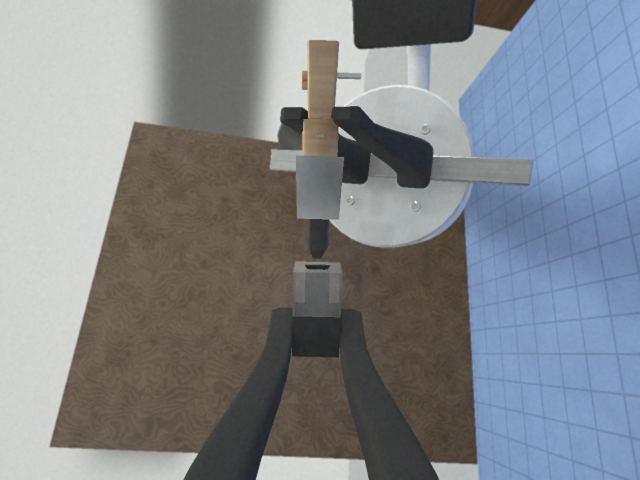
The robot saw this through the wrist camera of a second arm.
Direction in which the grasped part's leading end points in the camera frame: [-0.03, 0.98, 0.20]
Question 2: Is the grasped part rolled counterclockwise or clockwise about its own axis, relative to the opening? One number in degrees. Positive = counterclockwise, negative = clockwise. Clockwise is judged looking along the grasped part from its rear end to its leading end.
0
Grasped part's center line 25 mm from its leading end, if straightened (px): (318, 176)
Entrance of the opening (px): (317, 267)
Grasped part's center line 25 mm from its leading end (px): (319, 176)
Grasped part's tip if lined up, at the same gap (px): (317, 258)
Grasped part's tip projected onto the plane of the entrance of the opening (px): (316, 266)
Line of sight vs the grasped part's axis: 76°
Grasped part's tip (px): (316, 257)
